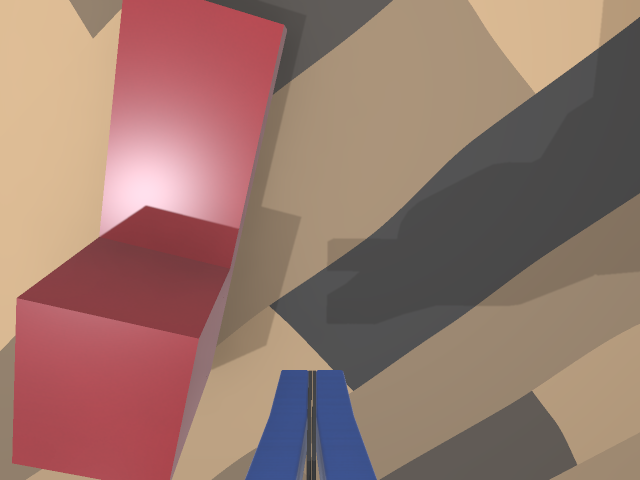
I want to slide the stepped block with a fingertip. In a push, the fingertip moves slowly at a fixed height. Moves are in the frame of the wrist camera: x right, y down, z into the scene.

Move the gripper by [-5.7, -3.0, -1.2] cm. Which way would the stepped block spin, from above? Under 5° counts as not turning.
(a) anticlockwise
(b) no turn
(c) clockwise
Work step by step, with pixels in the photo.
The push goes from [312, 386] to [133, 307].
In the photo, it goes mostly left.
The center of mass is at [152, 290]. Projected to the push's height, it's at [137, 311].
The push's line passes through the center of mass.
Pushing left, through the center of mass, slides it with almost no turn.
Answer: b
